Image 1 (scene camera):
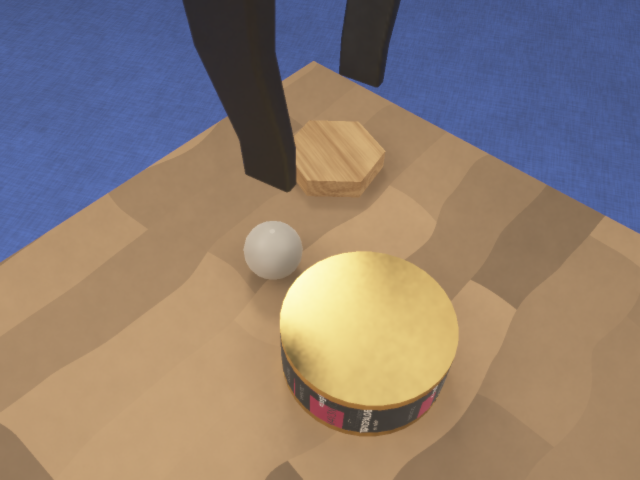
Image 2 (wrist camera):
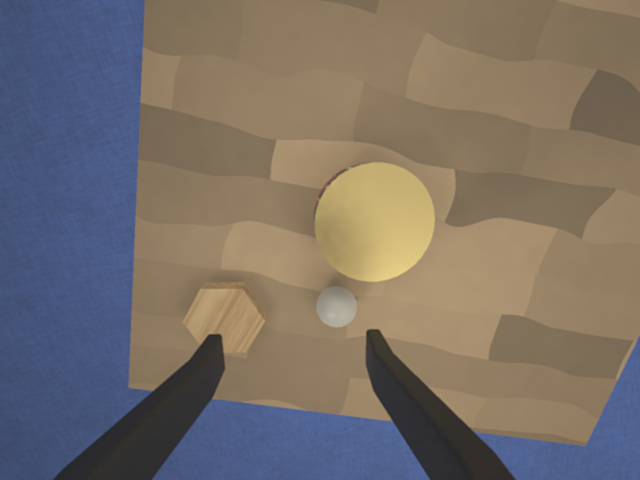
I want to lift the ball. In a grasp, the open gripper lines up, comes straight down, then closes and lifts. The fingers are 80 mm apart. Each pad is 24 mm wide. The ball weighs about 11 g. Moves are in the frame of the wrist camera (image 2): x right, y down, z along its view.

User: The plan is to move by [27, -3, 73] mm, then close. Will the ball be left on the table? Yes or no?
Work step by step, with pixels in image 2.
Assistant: Open fingertips: [286, 314] and [385, 312]
Their height above the table: 20 mm
Way in: clear.
The fingers overlap it by 13 mm from their tips.
Width at the pads: 31 mm
Once gripped, the pads press on it about 10° from head-on.
Weight: about 11 g
Center of mass: [336, 306], 4 mm horizontally from the middle of where it's gripped
The pads can hold that.
Answer: No
